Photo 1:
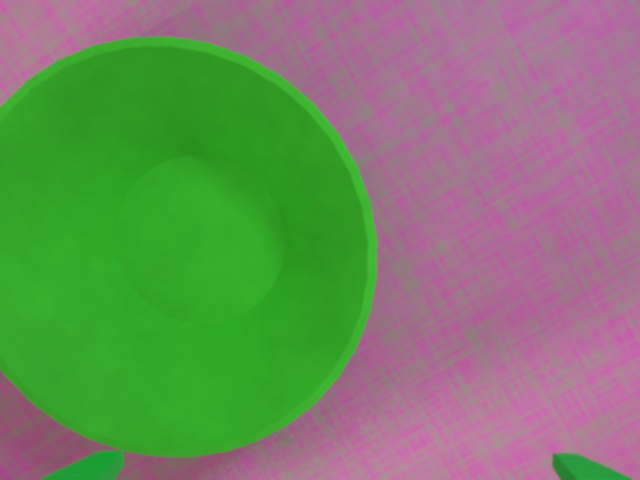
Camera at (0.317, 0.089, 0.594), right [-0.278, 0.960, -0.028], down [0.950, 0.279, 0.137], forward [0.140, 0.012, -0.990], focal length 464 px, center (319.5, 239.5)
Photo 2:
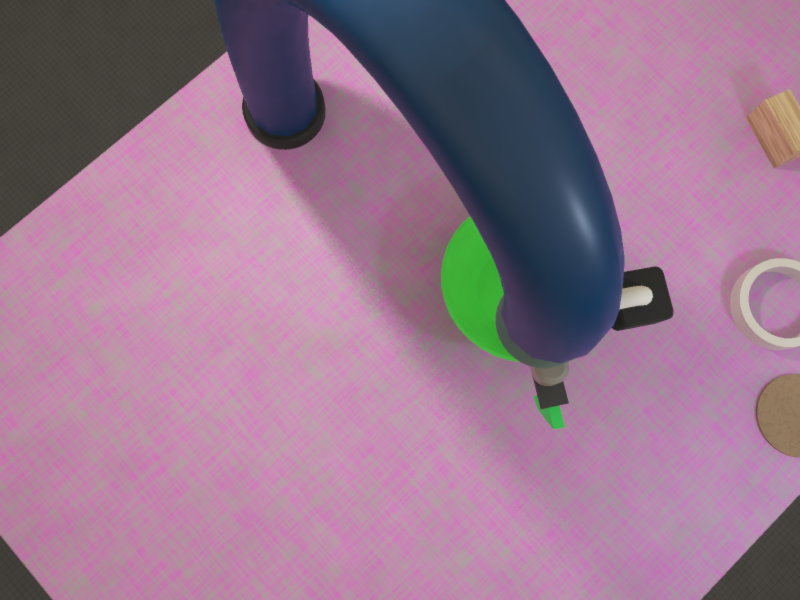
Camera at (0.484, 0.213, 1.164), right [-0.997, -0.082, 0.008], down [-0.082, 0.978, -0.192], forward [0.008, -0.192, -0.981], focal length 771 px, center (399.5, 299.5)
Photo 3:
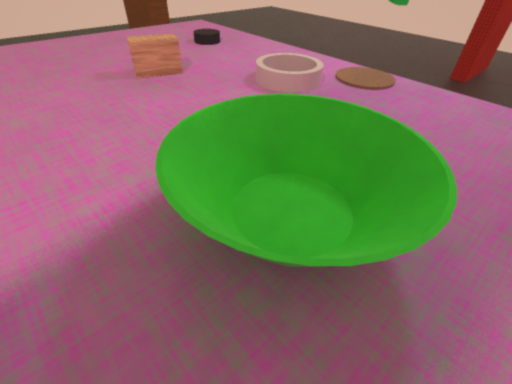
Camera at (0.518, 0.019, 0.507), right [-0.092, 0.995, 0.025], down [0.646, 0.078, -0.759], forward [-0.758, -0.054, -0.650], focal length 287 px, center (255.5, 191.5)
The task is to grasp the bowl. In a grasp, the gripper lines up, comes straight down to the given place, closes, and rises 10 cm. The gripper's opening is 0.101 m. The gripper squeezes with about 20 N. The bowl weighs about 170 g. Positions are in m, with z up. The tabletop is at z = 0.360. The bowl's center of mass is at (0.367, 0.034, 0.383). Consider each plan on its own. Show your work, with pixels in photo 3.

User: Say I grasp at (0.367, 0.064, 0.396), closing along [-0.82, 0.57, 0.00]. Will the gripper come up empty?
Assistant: Open fingertips: (300, 218) and (375, 145)
Their height above the table: 0.036 m
Way in: a finger hits the bowl at (386, 126).
Answer: Yes

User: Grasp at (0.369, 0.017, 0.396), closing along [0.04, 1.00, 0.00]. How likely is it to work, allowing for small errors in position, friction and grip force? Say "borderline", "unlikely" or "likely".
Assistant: Open fingertips: (193, 165) and (350, 181)
Their height above the table: 0.036 m
Way in: a finger hits the bowl at (183, 155).
Answer: unlikely
